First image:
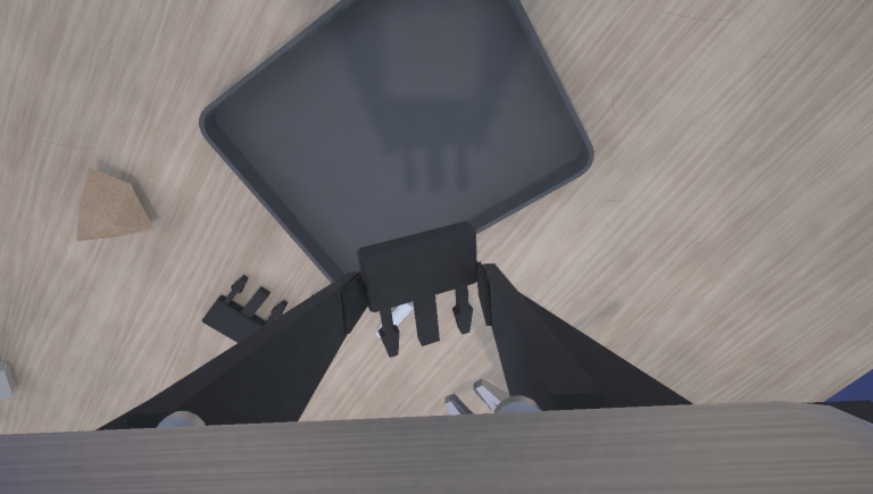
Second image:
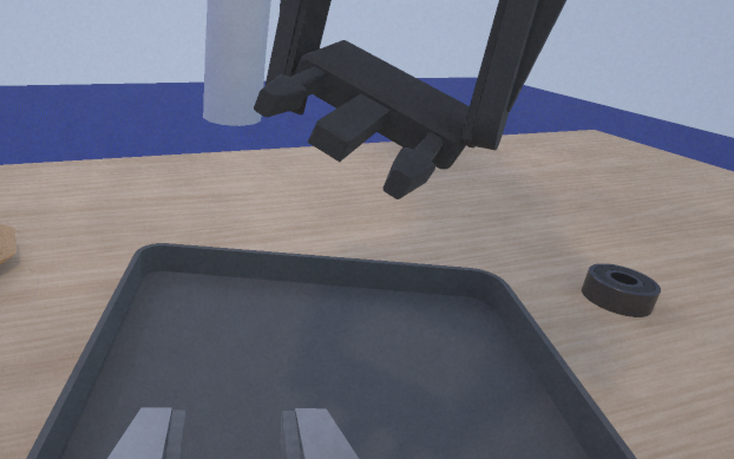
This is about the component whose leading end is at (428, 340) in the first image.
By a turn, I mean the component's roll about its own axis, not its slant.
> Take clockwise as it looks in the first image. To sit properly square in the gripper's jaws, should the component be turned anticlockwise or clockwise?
clockwise
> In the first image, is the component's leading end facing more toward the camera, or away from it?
away
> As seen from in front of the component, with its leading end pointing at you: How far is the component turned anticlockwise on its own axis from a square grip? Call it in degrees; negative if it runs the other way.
-20
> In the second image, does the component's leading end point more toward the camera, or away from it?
toward
